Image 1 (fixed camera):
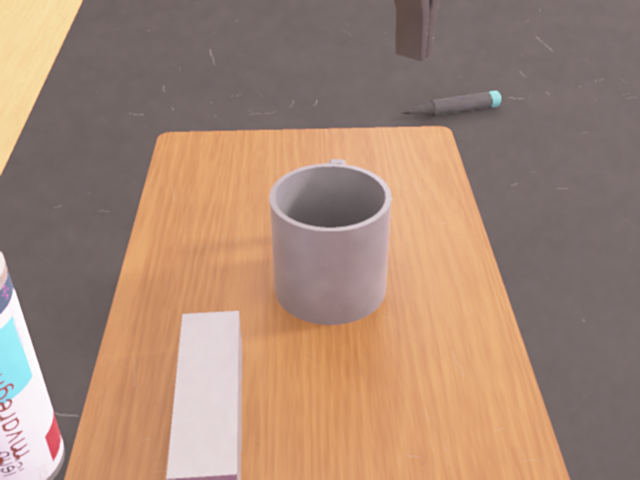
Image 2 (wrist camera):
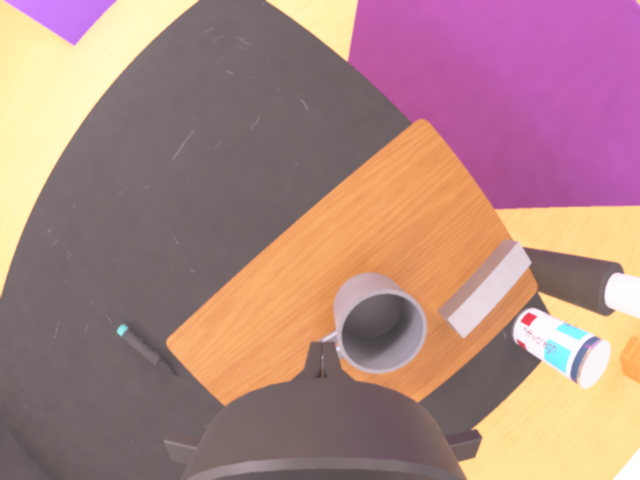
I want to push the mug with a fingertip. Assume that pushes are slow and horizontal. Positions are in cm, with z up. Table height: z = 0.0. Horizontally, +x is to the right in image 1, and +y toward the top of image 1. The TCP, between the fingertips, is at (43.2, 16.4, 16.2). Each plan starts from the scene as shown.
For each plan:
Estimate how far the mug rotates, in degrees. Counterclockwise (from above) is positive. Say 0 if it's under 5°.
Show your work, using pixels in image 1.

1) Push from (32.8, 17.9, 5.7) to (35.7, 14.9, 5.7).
Center of mass: (330, 245)
Path: (252, 187) to (294, 211)
Looking along the push, its line passes 1.4 cm right of the center of mass.
Pushing on the right turns it counterclockwise.
Answer: 9

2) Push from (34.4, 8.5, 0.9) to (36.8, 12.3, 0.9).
Center of mass: (330, 245)
Path: (272, 330) to (311, 290)
The line of the push goes through the center of mass.
That leaves almost no lever to turn it.
Answer: 0
